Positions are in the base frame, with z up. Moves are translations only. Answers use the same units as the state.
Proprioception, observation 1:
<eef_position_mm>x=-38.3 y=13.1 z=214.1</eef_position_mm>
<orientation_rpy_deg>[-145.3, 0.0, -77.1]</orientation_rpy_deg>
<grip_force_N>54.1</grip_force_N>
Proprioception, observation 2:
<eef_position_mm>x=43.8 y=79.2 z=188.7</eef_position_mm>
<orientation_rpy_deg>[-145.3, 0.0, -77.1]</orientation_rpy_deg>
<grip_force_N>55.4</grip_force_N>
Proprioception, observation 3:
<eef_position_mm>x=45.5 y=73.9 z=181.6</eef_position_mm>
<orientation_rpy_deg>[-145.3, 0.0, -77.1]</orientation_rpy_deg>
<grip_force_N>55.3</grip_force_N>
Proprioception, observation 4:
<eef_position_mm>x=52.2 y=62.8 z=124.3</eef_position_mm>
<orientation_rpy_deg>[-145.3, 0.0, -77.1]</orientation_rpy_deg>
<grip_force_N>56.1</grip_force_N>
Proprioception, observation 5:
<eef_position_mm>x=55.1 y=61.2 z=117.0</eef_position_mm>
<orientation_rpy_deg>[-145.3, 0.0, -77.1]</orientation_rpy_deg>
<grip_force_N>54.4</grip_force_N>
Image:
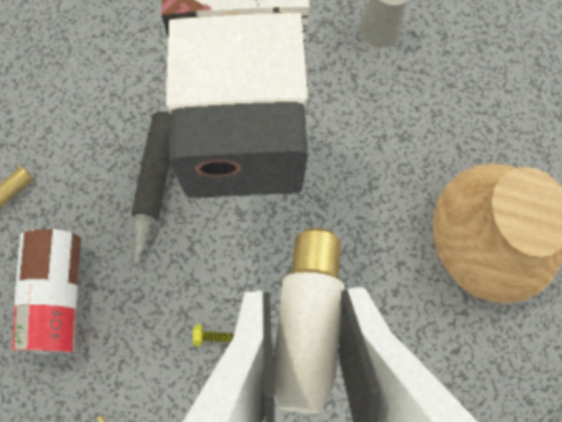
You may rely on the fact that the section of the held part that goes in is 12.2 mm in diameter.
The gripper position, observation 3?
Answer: x=45.5 y=73.9 z=181.6
